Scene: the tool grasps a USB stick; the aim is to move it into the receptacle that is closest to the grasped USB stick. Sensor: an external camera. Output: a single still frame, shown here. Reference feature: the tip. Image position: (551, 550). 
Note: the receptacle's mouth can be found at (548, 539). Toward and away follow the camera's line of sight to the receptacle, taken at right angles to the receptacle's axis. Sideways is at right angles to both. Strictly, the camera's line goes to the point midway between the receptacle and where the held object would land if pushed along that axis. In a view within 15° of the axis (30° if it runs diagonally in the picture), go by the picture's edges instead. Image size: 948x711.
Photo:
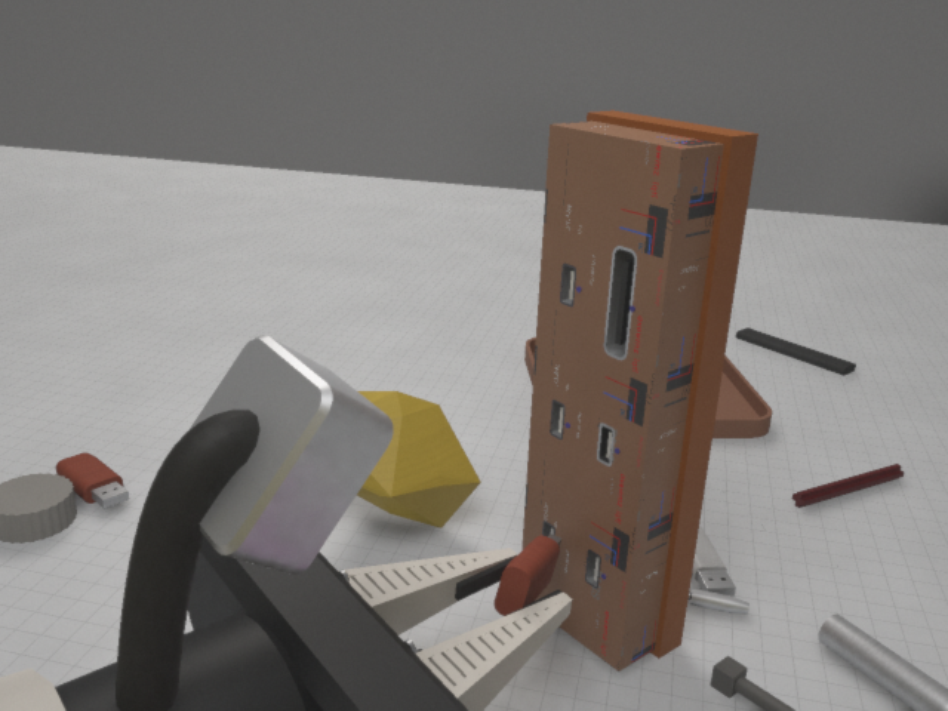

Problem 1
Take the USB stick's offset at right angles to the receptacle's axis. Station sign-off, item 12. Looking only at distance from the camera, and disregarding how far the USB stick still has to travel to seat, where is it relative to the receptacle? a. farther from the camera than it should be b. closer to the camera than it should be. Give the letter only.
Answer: b
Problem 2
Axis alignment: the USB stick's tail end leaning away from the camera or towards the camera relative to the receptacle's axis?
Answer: Towards
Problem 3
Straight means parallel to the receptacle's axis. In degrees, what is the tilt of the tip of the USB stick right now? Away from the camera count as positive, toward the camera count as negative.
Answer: +29.8°
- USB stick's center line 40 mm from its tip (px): (515, 588)
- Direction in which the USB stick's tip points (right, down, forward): [0.37, -0.10, 0.92]
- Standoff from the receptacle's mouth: 0.0040 m
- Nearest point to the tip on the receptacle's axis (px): (540, 543)
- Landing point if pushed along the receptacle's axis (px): (559, 546)
